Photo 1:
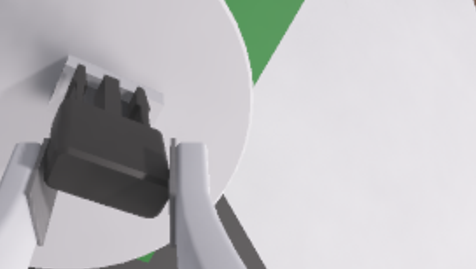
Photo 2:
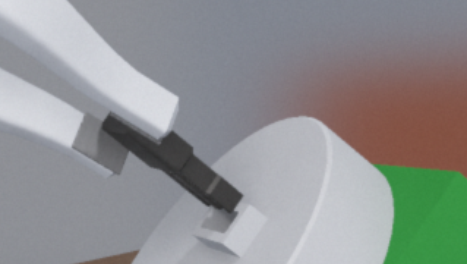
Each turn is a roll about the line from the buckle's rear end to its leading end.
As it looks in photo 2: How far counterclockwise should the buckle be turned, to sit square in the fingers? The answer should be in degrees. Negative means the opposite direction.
27
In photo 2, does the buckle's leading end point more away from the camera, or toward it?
away
